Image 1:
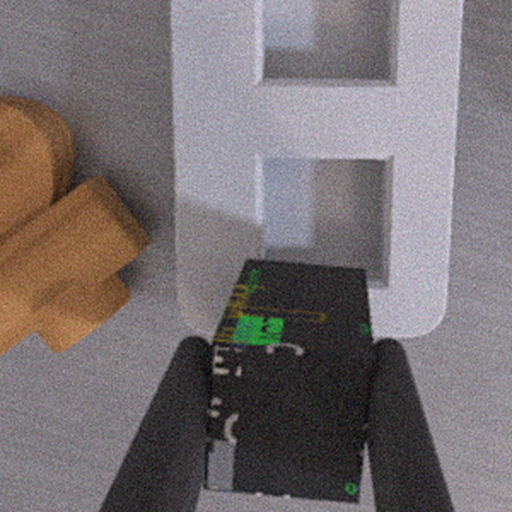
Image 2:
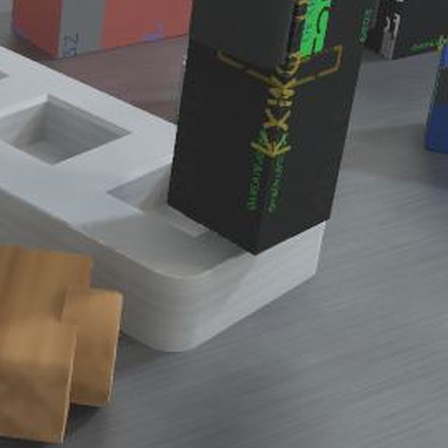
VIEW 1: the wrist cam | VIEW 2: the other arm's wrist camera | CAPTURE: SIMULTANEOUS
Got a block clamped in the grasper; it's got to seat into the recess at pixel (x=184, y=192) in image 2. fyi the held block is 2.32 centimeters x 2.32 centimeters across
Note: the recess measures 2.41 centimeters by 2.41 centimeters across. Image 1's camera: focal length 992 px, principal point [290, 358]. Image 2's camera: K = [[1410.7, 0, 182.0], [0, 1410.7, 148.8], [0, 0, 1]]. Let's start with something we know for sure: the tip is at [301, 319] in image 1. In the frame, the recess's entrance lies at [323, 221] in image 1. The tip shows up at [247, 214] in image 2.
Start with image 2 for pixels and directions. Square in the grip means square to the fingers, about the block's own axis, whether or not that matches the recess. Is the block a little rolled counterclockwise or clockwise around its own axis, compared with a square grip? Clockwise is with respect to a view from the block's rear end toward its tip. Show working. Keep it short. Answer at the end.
Across its tip, its midline runs from [207, 191] to [290, 238]
Square in the fingers, that would run from [204, 192] to [292, 236]
So it's rolled about 4° clockwise
So: Clockwise
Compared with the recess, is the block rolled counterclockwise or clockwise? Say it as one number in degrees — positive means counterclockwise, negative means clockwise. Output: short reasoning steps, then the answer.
Across its tip, its midline runs from [207, 191] to [290, 238]
Matched to the recess, that would run from [204, 192] to [292, 236]
So it's rolled about 4° clockwise
So: -4
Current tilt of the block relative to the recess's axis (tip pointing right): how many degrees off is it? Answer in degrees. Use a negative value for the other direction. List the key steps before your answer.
Tip at [247, 214]
30 mm back along its center line: [271, 77]
If it were straight, that would be at [270, 75]
The difference has a component of 0.7 px right
At about 5.3 px/mm, that's 0.7 / 5.3 = 0.1 mm
Its rear end leans asin(0.1 / 30) = 0° that way
So: 0
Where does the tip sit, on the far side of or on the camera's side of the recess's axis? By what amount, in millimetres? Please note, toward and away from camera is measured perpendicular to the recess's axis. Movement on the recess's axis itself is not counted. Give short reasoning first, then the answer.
Tip at [247, 214], recess at [184, 192]
Gap along the axis ≈ 4.3 mm
Pushed straight in, it lands at [244, 233]
Its miss has a component of 31.6 px towards the camera
Scale that way ≈ 2.29 px/mm
Offset = 31.6 / 2.29 = 13.8 mm
So: Camera's side, 13.8 mm
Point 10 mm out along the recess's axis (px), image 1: [323, 230]
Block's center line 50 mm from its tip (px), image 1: [288, 411]
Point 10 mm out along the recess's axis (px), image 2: [190, 149]
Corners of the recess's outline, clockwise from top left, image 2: [103, 187], [176, 155], [264, 196], [194, 232]
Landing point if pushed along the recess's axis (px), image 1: [301, 314]
